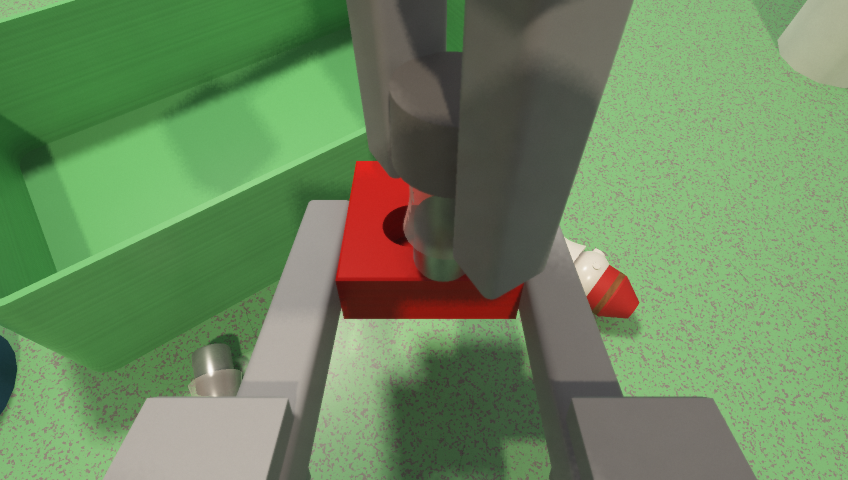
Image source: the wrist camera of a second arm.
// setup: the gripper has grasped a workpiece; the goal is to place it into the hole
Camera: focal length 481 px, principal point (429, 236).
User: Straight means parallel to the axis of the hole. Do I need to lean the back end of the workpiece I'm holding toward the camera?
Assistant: No.
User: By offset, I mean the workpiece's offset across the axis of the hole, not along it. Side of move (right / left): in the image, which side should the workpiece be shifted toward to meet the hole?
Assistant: Left
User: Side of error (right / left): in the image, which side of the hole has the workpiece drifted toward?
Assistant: Right
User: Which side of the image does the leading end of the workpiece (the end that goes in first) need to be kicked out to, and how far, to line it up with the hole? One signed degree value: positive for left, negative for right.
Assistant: -2°
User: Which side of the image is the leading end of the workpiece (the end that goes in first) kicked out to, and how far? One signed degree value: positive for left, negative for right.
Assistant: 2°
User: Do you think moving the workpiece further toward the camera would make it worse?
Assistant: Yes
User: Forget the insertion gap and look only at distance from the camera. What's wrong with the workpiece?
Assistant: Too close to the camera.
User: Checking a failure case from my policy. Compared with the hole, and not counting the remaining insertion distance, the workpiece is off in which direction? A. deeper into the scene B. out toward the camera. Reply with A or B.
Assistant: B
